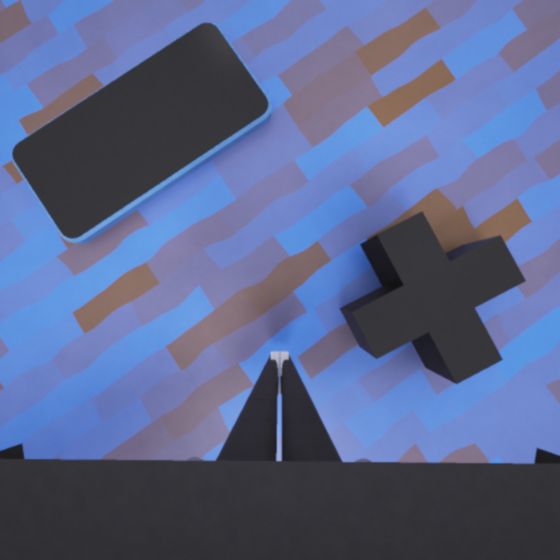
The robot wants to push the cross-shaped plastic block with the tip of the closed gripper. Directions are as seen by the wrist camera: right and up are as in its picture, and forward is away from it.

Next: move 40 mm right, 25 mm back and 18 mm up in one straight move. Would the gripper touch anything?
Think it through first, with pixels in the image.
Path of the gripper's tip: (279, 359) to (363, 338)
Height above the table: 15 mm to 41 mm
Nothing is in the way.
Answer: No
